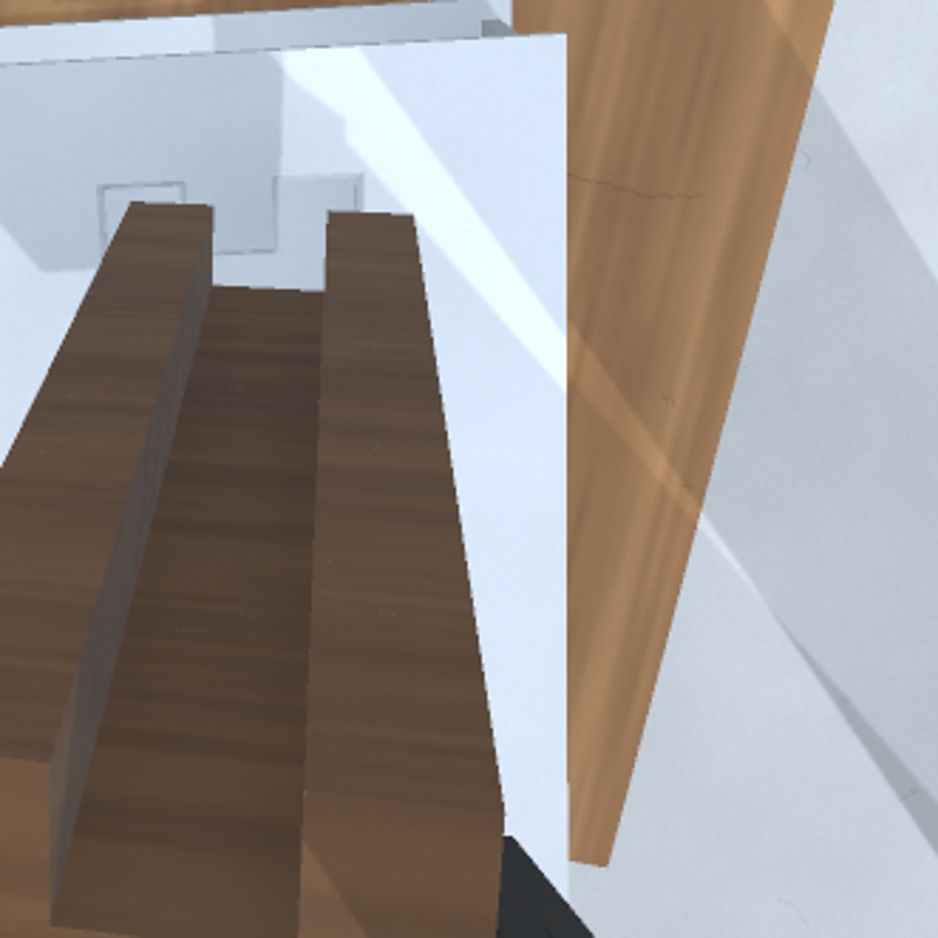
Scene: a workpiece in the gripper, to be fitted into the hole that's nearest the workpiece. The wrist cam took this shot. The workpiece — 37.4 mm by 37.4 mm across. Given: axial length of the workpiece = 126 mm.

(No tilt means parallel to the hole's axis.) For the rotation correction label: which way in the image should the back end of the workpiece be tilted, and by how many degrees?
Right, 6°
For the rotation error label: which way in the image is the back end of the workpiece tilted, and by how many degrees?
Left, 6°
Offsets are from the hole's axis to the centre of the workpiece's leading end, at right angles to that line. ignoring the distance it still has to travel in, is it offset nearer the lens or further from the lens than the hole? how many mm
nearer the lens, 3.1 mm
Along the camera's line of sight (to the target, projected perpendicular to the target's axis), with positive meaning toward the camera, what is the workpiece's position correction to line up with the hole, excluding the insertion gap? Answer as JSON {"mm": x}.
{"mm": -3.1}
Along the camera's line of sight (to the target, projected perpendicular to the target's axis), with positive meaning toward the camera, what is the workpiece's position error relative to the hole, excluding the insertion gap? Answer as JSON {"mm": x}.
{"mm": 3.1}
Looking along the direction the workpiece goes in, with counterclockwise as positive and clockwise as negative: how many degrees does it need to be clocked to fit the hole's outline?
4°
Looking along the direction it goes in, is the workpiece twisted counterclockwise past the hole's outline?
No.
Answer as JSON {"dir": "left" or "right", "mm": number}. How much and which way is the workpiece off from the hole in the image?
{"dir": "right", "mm": 3.8}
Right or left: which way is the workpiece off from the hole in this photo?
It's off to the right.
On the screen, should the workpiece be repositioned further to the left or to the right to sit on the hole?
It should be repositioned further to the left.
